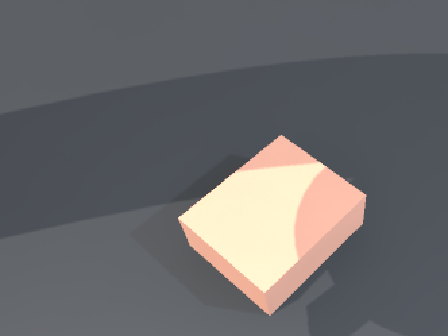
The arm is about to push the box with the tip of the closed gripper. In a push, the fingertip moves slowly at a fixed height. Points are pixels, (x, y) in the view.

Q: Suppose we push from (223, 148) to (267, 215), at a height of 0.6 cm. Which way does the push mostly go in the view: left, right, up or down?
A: down

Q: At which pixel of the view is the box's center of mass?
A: (275, 220)

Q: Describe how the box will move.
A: It slides along with almost no turn.
